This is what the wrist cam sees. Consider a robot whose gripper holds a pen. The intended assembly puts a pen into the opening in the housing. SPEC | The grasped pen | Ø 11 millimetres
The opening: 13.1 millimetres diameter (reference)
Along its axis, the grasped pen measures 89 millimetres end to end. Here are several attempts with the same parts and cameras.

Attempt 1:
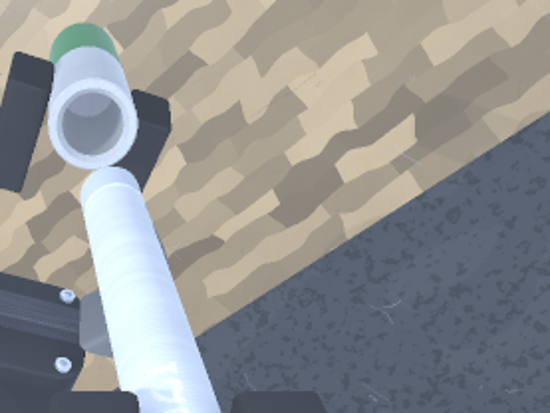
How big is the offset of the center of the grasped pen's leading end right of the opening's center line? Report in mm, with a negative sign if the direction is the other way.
1.1
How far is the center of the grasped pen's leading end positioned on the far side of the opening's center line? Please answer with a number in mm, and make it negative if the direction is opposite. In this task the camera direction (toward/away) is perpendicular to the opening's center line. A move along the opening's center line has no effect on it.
5.0

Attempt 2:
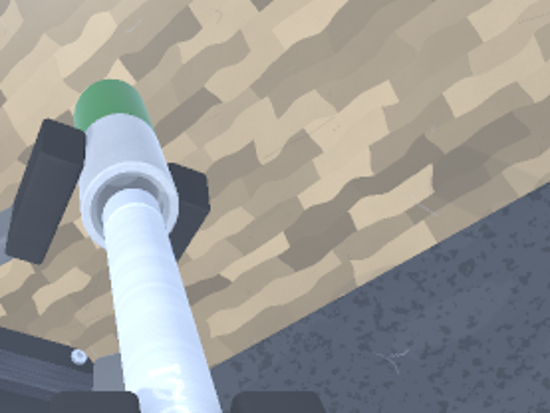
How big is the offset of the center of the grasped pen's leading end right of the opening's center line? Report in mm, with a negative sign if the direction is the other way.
0.0
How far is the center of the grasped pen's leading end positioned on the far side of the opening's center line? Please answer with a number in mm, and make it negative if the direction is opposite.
0.0

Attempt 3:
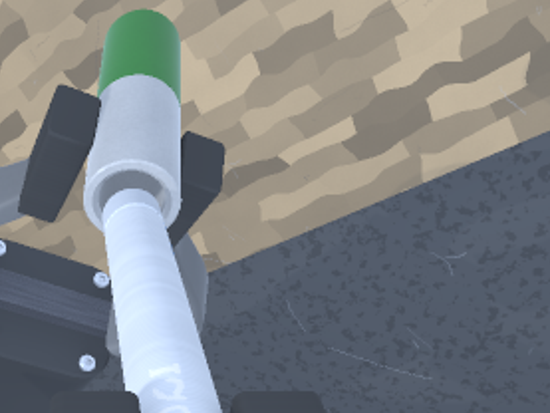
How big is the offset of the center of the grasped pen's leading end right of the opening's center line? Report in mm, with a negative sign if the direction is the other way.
0.0
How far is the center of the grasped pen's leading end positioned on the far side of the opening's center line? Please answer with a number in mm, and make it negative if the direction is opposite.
0.0
